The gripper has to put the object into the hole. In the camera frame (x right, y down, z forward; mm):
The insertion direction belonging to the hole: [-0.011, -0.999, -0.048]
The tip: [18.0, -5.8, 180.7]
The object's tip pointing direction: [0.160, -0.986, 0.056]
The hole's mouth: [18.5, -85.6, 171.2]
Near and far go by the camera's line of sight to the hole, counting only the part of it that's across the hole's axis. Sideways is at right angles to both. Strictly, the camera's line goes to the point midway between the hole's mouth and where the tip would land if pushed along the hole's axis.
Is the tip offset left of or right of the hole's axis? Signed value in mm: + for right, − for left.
-1.9
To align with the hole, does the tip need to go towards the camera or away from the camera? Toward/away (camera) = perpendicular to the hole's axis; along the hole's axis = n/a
Towards
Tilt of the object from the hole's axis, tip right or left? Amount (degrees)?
Right, 9 degrees
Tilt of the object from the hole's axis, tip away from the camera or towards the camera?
Away
